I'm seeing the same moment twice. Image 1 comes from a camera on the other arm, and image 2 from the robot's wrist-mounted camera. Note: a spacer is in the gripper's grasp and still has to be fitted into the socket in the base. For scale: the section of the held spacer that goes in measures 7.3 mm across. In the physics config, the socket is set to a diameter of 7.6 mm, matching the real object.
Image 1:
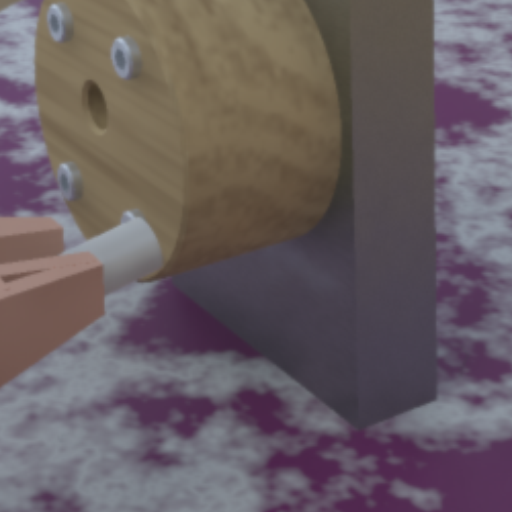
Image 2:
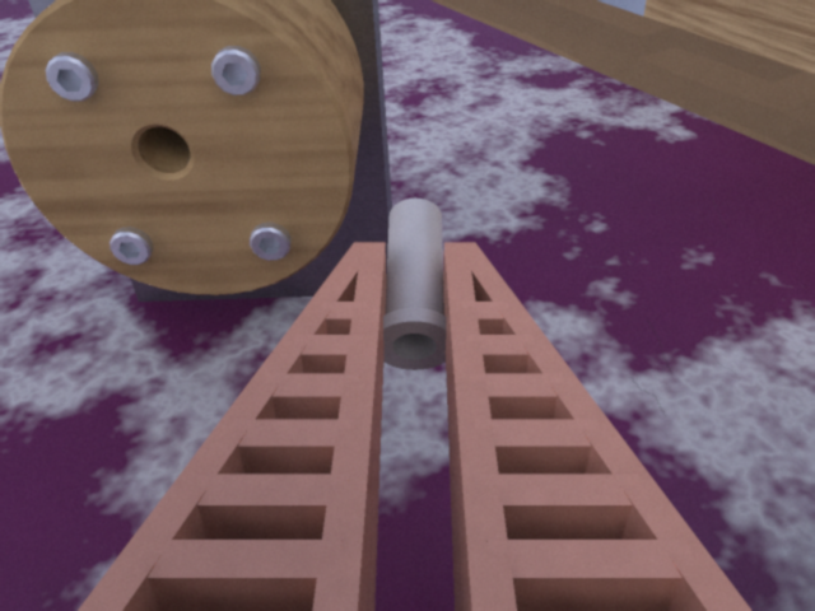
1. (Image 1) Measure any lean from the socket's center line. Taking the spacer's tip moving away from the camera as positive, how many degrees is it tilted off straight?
-6°
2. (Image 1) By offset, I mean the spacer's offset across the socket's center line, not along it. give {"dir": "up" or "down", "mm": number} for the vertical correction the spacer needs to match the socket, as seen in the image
{"dir": "up", "mm": 20.6}
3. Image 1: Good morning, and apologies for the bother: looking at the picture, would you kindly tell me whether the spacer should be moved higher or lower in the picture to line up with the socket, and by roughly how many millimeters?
Higher, by 20.6 mm
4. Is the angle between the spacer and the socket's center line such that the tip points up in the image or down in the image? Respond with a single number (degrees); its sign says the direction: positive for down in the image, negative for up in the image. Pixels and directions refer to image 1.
-9
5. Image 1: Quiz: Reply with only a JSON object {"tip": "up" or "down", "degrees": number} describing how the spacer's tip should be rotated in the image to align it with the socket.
{"tip": "down", "degrees": 9}
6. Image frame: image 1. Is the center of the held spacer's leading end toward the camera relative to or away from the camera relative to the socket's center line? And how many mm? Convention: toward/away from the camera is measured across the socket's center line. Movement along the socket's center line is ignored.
Toward, 30.9 mm
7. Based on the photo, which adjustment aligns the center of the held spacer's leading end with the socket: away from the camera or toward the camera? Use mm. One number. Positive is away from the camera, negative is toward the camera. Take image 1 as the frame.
+30.9
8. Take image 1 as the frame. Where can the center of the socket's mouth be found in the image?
(94, 107)
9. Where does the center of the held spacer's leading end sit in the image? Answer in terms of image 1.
(148, 242)
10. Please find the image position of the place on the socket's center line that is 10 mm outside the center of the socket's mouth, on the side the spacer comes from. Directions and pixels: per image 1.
(38, 120)
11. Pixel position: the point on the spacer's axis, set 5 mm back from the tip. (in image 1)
(116, 258)
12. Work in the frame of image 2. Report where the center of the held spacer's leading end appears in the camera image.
(415, 217)
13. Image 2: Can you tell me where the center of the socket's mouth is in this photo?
(162, 152)
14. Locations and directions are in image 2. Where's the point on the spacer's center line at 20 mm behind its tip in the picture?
(414, 334)
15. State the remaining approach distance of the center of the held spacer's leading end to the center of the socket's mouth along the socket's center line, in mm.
11.6 mm
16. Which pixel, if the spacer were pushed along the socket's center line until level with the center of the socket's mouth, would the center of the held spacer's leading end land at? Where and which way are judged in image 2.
(415, 175)
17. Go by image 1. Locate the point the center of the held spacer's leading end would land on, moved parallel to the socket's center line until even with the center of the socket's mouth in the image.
(221, 221)
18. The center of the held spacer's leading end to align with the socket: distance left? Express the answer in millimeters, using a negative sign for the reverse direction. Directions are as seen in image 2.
+36.1
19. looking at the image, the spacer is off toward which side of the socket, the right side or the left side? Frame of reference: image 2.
the right side
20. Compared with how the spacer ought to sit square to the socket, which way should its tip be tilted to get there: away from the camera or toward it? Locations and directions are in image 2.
Away from the camera
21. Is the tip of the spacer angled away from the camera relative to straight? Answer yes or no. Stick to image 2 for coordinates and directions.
no
